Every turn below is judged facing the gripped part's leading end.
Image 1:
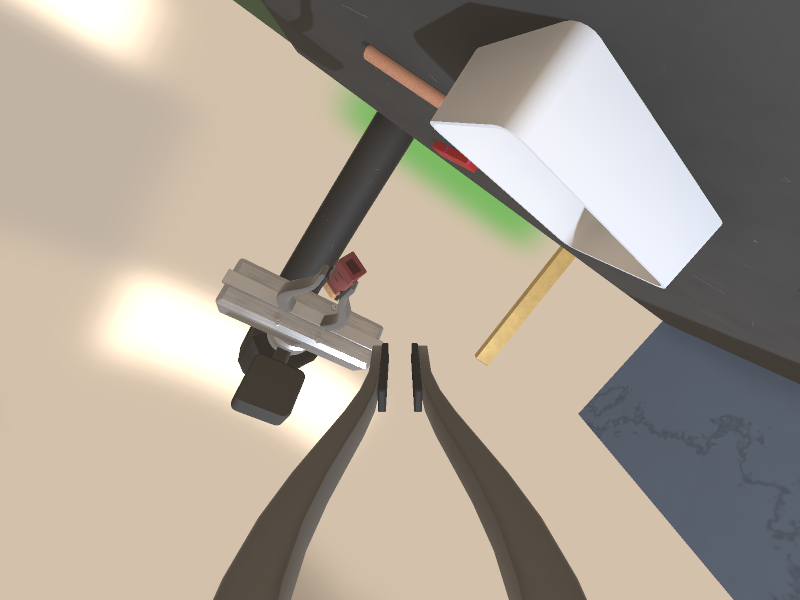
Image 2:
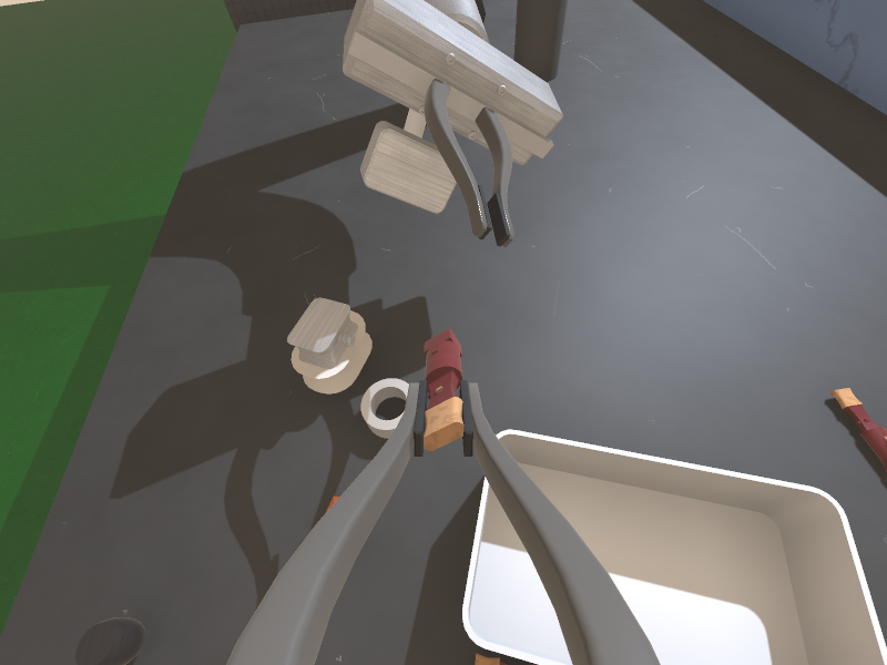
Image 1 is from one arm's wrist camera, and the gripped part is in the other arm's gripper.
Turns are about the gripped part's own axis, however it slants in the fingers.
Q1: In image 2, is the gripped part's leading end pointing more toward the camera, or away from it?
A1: away

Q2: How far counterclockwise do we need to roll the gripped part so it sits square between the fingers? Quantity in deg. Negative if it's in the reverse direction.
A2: 31
